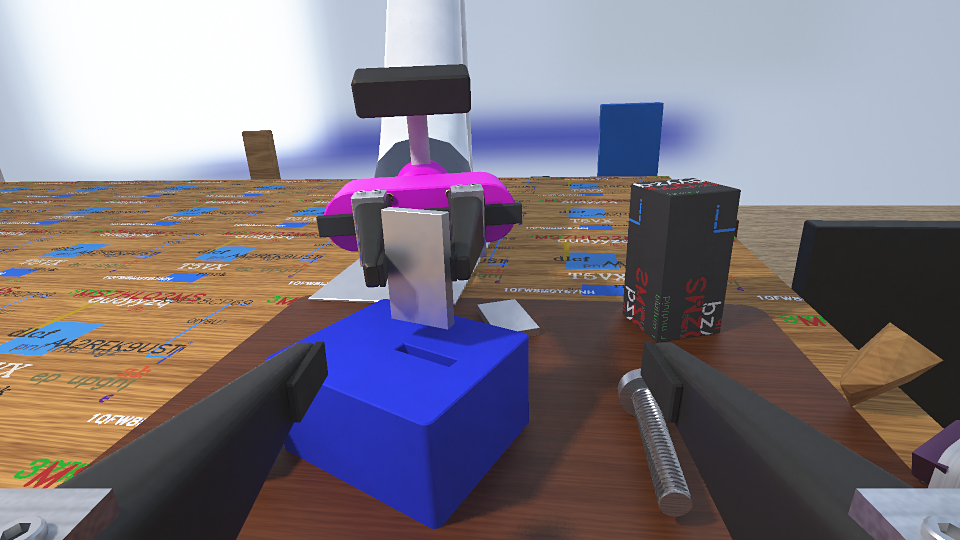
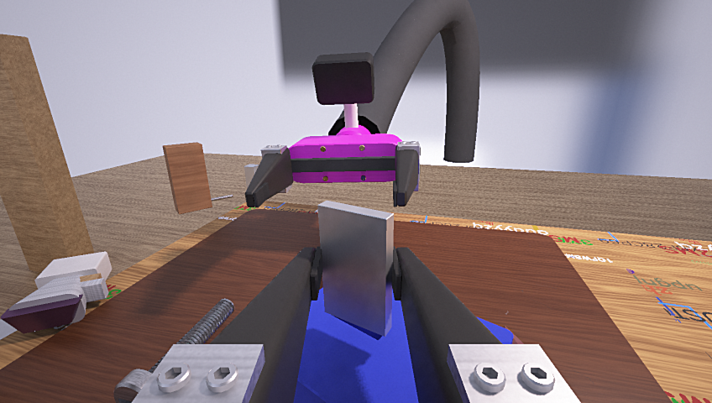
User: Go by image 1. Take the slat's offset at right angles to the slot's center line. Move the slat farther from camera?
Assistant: No
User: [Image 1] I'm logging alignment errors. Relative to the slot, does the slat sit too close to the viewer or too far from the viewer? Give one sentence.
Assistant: It sits too far from the viewer.
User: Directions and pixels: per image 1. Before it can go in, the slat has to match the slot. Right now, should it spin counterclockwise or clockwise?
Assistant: clockwise
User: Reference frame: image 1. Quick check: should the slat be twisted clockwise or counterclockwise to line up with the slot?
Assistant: clockwise
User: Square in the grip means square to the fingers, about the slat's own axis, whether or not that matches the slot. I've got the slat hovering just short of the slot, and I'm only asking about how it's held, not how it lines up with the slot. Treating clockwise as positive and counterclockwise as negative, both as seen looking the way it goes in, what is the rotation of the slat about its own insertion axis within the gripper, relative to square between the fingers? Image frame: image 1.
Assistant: 31°
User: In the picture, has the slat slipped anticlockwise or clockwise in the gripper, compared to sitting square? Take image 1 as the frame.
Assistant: clockwise
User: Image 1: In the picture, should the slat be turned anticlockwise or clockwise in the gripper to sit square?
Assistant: anticlockwise
